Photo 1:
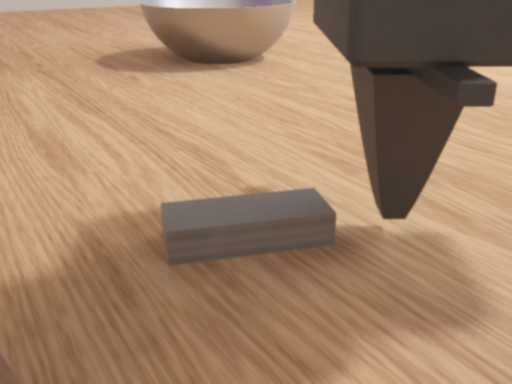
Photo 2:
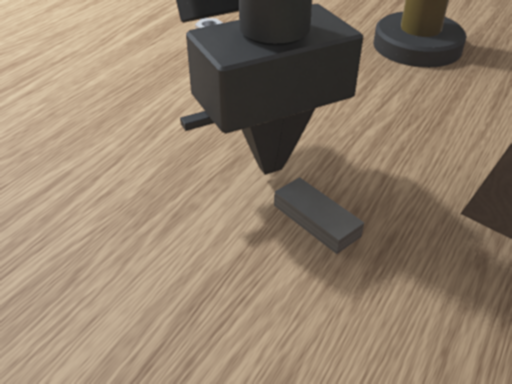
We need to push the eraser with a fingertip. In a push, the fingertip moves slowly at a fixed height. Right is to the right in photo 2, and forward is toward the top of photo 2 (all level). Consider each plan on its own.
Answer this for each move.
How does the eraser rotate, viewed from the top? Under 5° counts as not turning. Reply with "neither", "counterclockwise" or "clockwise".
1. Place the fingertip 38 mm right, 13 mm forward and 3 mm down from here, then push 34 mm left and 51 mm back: counterclockwise
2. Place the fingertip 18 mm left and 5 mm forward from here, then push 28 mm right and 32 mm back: neither
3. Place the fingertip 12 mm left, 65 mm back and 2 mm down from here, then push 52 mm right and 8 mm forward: counterclockwise
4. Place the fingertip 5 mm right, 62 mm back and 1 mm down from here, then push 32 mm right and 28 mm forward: clockwise
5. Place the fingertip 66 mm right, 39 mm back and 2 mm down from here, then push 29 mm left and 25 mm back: clockwise
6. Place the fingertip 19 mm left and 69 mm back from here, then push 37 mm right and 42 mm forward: clockwise
